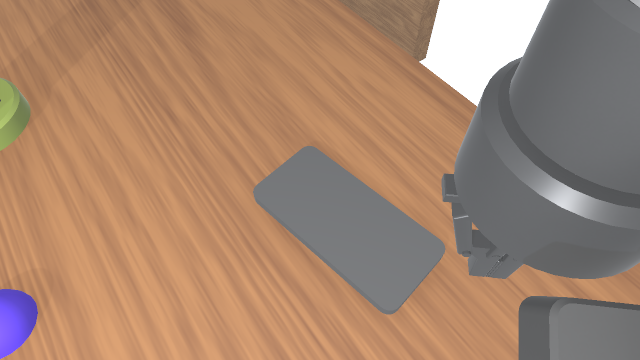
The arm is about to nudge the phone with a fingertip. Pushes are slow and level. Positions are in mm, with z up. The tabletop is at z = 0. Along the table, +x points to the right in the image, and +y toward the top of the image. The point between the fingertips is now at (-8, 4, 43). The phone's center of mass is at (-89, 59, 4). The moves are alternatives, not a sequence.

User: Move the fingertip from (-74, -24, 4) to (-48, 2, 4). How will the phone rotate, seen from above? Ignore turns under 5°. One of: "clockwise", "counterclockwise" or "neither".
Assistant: counterclockwise

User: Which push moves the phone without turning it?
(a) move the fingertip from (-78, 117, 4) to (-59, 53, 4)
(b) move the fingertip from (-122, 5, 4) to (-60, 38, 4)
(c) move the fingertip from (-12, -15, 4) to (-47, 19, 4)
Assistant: (c)

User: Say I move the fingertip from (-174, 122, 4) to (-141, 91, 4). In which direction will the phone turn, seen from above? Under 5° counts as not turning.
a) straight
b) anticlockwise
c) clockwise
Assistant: a

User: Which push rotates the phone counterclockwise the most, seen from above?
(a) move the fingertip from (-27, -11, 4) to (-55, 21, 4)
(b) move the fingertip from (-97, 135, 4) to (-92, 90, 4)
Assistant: (b)

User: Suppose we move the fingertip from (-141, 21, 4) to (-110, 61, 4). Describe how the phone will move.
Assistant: It slides, and turns clockwise by about 15° (seen from above).
